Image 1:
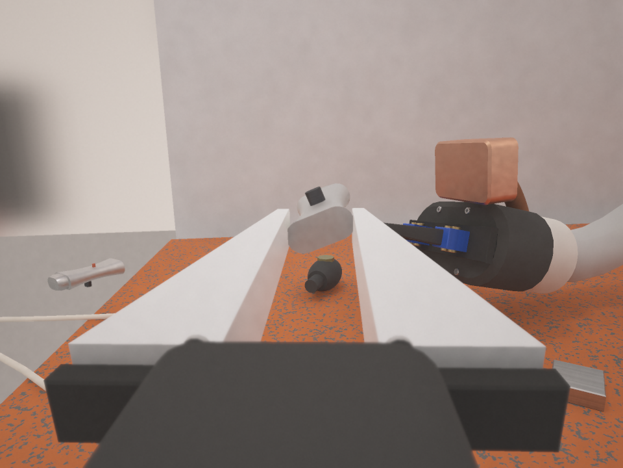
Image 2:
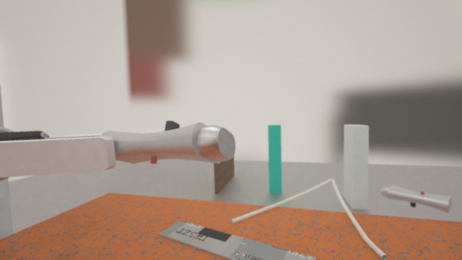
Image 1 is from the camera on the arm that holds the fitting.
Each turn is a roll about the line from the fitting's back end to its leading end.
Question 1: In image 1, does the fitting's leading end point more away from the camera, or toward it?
Away
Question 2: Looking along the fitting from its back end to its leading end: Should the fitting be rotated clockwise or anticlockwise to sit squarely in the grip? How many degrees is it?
Clockwise, 22 degrees
